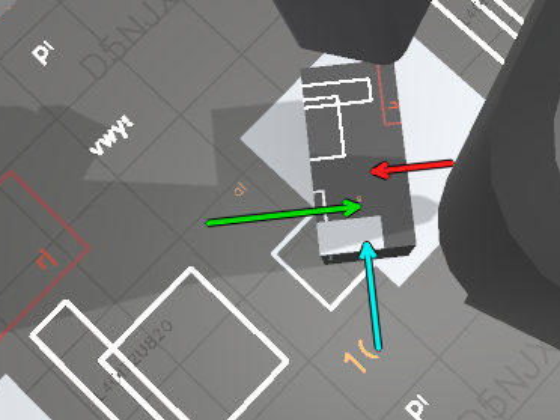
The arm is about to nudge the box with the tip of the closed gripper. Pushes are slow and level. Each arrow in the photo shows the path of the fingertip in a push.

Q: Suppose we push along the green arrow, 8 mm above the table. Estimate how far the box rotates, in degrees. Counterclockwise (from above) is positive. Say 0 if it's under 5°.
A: 30

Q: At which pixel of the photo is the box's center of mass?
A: (357, 167)

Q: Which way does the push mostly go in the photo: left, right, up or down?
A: right

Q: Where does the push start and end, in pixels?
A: From (208, 223) to (357, 206)
